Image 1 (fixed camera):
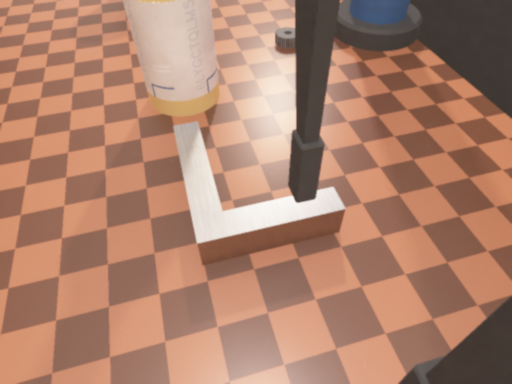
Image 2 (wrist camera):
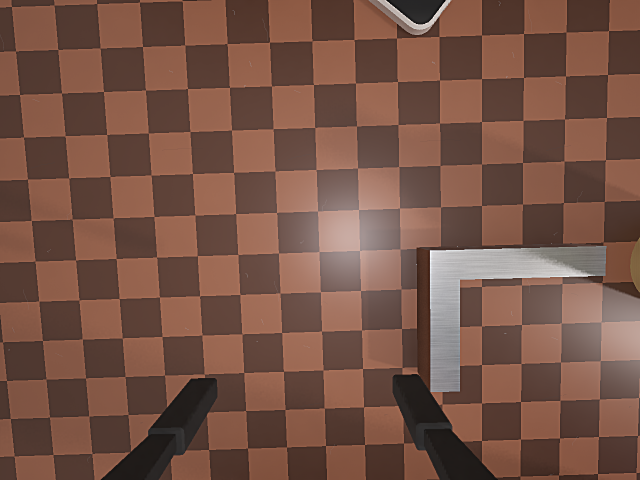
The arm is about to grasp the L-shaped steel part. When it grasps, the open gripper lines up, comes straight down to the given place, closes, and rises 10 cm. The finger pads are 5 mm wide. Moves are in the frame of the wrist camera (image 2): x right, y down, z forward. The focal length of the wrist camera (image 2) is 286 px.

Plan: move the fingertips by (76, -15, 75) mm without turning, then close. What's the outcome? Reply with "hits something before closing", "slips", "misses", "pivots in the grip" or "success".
success

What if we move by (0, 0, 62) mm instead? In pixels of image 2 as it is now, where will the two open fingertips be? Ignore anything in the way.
(256, 332) and (365, 330)

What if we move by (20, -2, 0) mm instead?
(272, 381) and (446, 378)

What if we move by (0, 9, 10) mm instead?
(226, 397) and (385, 394)

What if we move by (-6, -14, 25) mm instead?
(225, 327) and (365, 325)

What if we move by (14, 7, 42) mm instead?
(275, 359) and (399, 357)

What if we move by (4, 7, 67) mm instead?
(265, 340) and (370, 338)
